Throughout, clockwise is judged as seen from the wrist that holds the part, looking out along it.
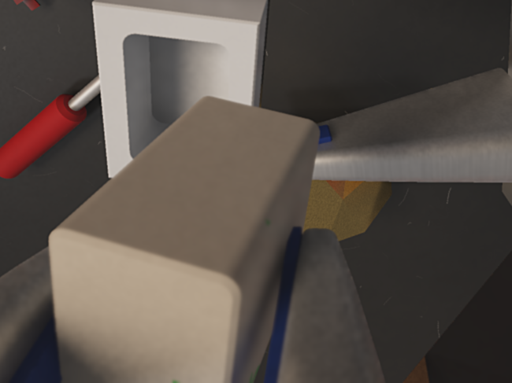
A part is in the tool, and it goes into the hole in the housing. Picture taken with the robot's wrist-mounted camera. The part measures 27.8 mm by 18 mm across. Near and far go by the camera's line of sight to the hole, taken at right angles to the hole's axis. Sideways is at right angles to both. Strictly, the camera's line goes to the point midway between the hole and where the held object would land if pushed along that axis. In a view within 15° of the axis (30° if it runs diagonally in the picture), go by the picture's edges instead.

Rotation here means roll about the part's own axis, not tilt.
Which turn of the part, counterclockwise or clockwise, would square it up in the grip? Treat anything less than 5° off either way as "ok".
Counterclockwise
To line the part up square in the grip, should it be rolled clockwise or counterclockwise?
Counterclockwise
